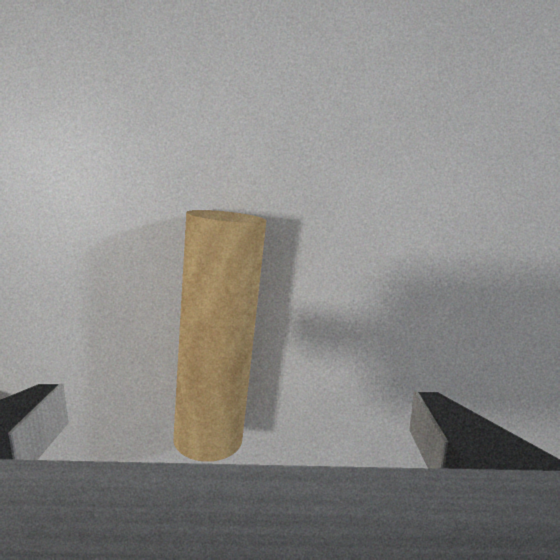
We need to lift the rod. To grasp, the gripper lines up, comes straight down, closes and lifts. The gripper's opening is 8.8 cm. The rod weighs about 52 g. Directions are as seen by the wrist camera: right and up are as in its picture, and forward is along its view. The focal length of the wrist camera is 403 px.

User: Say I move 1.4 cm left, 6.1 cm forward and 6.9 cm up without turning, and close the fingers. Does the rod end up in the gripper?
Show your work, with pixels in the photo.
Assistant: Open fingertips: (111, 187) and (328, 191)
Their height above the table: 1.4 cm
Way in: clear.
Between the pads: nothing. They close 0.3 cm to the side of it.
Answer: No
